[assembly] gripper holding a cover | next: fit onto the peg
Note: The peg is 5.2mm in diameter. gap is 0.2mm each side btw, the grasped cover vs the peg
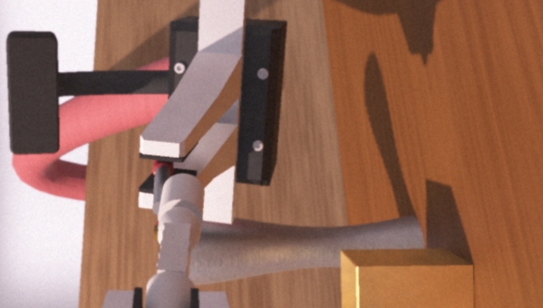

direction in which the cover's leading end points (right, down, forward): [0.09, -0.46, 0.88]

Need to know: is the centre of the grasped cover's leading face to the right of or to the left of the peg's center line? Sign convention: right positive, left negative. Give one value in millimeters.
6.4

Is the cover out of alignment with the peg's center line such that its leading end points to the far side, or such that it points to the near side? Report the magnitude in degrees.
near side, 1°
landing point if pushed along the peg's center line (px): [183, 185]

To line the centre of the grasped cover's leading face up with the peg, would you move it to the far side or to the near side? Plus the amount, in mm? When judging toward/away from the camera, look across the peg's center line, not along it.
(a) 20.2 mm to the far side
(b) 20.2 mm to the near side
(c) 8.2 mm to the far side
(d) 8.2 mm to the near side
c

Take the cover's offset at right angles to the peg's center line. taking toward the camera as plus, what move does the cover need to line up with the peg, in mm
-8.2 mm
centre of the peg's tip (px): [161, 208]
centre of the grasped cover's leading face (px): [183, 191]
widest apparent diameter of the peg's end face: 18 px
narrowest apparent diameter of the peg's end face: 15 px
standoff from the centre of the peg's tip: 3.2 mm
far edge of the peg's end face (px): [160, 215]

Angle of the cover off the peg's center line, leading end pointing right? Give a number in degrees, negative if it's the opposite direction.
4

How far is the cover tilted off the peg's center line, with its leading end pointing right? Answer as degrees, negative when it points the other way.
4
